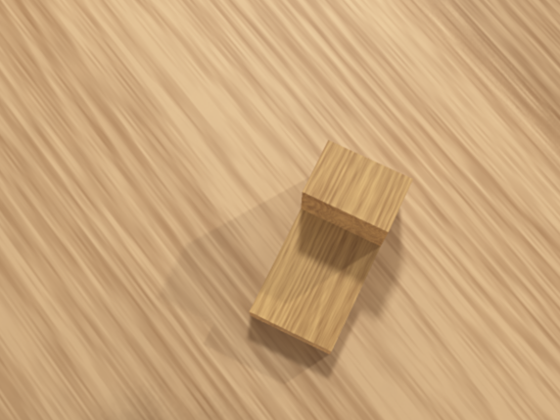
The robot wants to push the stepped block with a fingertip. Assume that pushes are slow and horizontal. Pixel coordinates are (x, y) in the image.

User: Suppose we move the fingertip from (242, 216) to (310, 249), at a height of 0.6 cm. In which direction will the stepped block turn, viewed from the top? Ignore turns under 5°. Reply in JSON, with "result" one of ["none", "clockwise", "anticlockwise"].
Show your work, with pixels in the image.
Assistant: In the image, it goes mostly right.
The center of mass is at (338, 231). Projected to the push's height, it's at (336, 236).
The push's line passes below the center of mass.
Pushing right, below the center of mass, turns it counterclockwise.
Answer: {"result": "anticlockwise"}
